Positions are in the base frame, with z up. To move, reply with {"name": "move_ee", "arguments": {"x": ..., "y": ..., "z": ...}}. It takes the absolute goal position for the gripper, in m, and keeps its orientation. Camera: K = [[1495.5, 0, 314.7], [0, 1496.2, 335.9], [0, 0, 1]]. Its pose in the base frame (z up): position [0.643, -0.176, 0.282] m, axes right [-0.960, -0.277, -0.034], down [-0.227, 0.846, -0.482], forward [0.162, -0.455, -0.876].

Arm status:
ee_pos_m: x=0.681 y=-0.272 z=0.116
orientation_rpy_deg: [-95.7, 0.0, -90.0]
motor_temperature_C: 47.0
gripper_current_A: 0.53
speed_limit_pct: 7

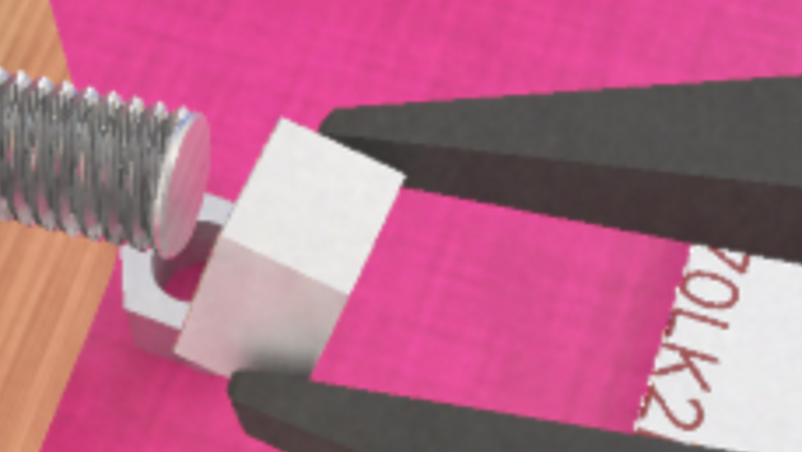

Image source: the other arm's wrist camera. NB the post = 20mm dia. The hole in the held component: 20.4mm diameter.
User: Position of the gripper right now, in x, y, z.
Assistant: x=0.681 y=-0.272 z=0.116
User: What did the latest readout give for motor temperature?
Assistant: 47.0 C
